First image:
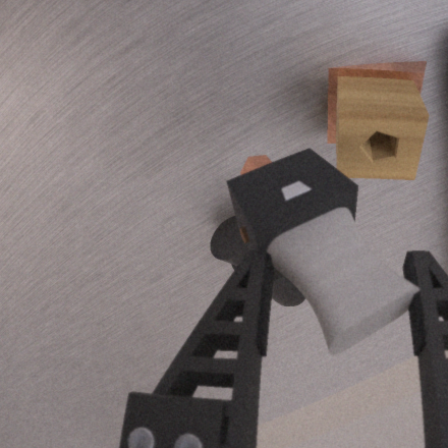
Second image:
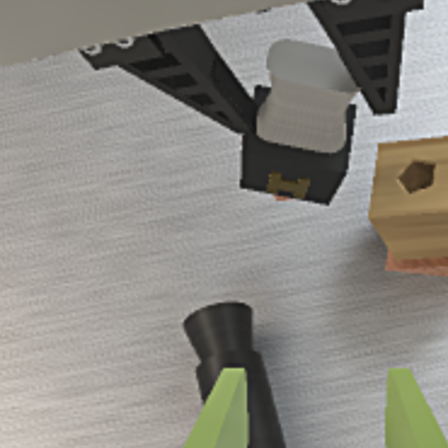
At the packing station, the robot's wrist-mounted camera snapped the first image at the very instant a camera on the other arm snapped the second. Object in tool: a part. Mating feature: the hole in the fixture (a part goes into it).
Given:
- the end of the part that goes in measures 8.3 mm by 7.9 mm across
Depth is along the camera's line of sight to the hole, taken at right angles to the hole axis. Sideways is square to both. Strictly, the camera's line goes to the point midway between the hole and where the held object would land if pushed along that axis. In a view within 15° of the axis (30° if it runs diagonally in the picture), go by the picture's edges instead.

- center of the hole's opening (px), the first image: [380, 147]
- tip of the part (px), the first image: [254, 166]
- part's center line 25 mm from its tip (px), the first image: [301, 225]
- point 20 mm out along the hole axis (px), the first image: [389, 197]
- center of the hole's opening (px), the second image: [416, 175]
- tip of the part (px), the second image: [283, 188]
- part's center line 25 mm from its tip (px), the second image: [298, 136]
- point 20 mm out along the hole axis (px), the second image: [389, 127]
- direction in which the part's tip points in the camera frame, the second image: [-0.16, 0.42, 0.89]
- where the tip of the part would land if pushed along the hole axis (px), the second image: [290, 197]
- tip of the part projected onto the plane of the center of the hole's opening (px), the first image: [256, 156]
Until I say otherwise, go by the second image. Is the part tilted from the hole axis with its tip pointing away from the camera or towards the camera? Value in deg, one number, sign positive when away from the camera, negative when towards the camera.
21
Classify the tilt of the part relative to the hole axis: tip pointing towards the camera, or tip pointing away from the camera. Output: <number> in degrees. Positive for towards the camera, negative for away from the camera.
-21
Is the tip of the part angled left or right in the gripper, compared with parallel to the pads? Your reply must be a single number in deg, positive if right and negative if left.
-33
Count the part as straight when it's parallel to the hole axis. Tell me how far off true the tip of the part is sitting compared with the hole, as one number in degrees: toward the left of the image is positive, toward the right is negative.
25°
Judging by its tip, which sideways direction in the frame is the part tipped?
Left
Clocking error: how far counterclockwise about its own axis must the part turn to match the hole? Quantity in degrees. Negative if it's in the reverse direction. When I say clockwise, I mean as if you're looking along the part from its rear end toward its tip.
-1
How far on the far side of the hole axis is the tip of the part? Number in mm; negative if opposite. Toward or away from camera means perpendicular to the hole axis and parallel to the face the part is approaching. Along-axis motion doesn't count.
16.6
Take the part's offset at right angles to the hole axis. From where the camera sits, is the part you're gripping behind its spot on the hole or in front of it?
Behind
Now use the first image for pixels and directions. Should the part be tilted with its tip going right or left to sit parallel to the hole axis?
right
